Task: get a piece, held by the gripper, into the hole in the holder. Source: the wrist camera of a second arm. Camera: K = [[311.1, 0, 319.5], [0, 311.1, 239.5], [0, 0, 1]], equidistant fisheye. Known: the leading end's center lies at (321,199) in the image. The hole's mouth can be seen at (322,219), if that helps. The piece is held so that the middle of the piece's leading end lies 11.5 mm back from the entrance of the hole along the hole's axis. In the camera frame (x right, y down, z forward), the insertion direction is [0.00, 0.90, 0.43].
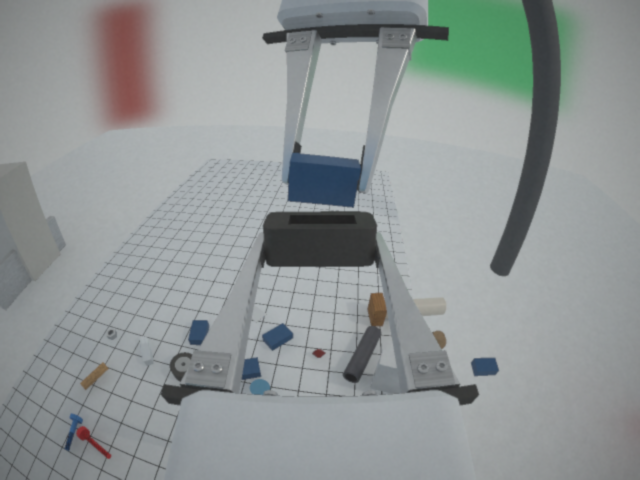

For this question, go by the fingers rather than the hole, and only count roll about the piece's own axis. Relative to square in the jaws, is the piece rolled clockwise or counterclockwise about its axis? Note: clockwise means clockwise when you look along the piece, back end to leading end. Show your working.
Across its leading end, its midline runs from (288,196) to (353,202)
Square in the fingers, that would run from (291,191) to (352,207)
So it's rolled about 19° counterclockwise
=> counterclockwise
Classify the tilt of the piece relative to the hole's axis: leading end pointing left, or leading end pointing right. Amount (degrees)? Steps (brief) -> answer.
Leading end at (321,199)
20 mm back along its center line: (324,167)
If it were straight, that would be at (321,165)
The difference has a component of 3.6 px right
At about 1.81 px/mm, that's 3.6 / 1.81 = 2.0 mm
Its back end leans asin(2.0 / 20) = 6° that way, so its leading end points left
=> 6° left
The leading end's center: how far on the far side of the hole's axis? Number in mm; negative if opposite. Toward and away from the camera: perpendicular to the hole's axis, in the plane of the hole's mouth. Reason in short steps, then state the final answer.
Leading end at (321,199), hole at (322,219)
Gap along the axis ≈ 11.5 mm
Pushed straight in, it lands at (321,217)
Its miss has a component of 1.8 px away from the camera
Scale that way ≈ 0.62 px/mm
Offset = 1.8 / 0.62 = 2.9 mm
=> 2.9
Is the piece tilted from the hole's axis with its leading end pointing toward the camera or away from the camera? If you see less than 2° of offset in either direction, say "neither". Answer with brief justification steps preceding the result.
If it were straight, the piece would be seen about 72° from end-on
It's seen about 61° from end-on
Its back end leans 72 - 61 = 11° toward the camera, so its leading end points away from the camera
=> away
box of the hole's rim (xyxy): [288, 214, 357, 224]
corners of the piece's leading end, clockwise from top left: (289,190), (352,196), (353,208), (287,201)
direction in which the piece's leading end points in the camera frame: [-0.10, 0.80, 0.60]
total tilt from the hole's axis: 13°
